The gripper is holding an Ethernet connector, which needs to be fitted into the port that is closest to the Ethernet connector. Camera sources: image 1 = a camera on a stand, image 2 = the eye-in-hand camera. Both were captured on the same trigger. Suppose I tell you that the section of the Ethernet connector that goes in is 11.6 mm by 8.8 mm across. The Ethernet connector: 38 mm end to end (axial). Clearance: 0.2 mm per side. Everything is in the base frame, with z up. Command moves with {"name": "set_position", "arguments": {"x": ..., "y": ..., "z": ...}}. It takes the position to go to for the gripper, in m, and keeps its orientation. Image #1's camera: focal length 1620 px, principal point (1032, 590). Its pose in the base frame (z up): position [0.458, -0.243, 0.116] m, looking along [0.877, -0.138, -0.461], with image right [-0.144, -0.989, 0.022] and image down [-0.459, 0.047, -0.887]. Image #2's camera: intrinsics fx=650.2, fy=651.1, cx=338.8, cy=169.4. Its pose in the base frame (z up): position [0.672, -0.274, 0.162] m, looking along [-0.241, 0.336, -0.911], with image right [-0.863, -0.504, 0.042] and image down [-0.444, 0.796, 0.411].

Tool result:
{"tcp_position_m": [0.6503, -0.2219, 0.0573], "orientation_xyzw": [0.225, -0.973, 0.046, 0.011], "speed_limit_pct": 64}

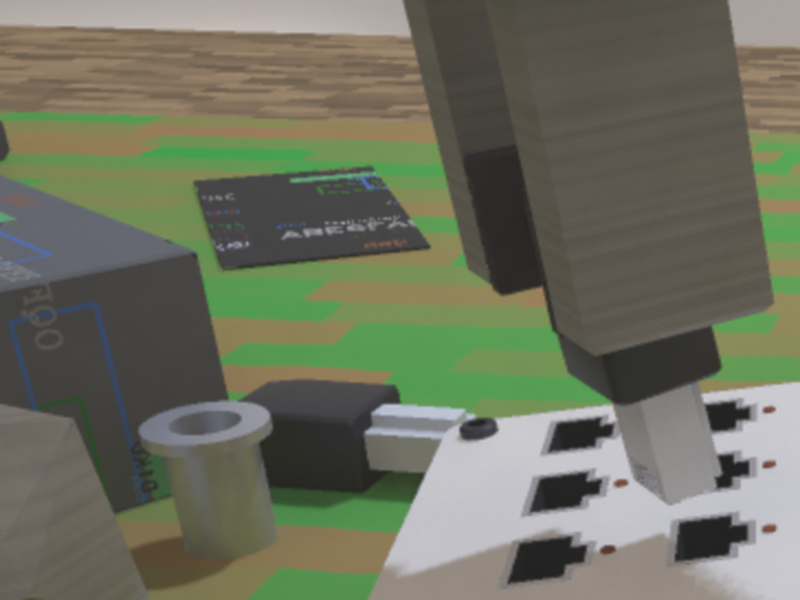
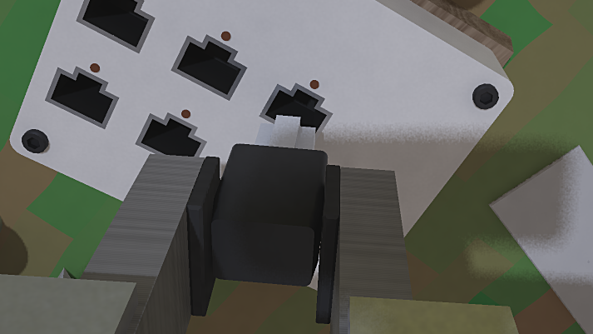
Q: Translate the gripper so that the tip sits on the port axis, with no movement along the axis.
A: {"name": "set_position", "arguments": {"x": 0.6502, "y": -0.2242, "z": 0.0575}}
